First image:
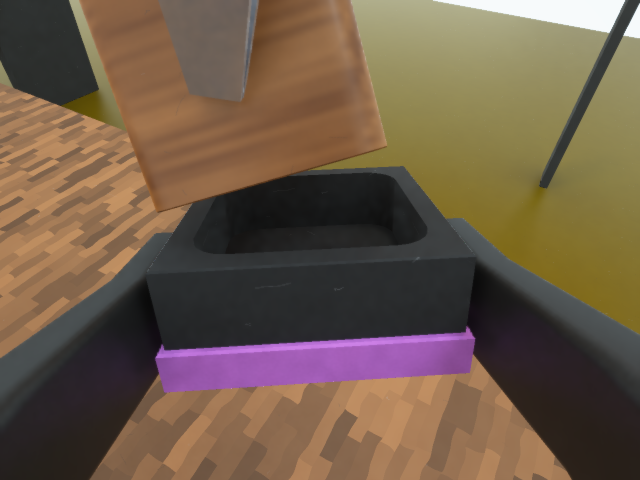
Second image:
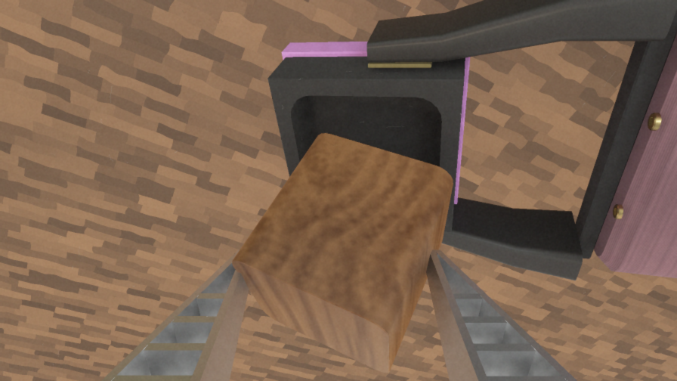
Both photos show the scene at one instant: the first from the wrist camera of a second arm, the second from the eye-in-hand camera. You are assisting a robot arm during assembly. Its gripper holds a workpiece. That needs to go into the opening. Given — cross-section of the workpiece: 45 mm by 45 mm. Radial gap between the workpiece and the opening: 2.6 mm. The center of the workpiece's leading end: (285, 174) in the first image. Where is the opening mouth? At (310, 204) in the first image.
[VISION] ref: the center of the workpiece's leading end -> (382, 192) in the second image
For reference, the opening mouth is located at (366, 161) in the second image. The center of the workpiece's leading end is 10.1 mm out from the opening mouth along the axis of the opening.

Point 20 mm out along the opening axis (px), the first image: (305, 123)
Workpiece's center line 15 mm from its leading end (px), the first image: (265, 107)
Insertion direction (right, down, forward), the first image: [0.03, 0.90, 0.44]
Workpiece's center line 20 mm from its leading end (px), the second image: (357, 240)
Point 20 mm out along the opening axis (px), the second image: (354, 198)
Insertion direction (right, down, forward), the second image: [0.24, -0.62, 0.74]
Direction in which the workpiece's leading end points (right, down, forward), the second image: [0.45, -0.75, 0.49]
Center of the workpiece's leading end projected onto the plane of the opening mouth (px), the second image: (387, 174)
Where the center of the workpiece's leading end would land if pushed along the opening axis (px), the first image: (288, 216)
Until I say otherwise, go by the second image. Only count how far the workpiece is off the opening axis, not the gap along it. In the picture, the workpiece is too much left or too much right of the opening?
Too much right
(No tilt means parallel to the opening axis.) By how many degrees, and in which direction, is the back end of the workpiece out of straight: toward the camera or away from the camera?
17°, away from the camera
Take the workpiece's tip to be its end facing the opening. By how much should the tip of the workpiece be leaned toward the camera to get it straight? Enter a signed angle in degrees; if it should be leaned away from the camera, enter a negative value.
-17°
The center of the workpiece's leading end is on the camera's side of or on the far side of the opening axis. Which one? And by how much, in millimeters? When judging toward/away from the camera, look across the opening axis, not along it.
3.0 mm to the far side
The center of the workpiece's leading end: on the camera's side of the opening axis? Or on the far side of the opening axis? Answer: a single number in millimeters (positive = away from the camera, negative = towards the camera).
3.0
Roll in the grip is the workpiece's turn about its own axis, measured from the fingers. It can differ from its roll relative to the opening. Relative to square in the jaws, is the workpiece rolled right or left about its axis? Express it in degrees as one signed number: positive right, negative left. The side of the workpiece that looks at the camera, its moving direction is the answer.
-6
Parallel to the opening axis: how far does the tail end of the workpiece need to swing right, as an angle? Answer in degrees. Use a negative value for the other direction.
10
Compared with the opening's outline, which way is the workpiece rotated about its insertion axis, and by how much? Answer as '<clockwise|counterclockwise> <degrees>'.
clockwise 6
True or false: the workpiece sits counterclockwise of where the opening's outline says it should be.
False.
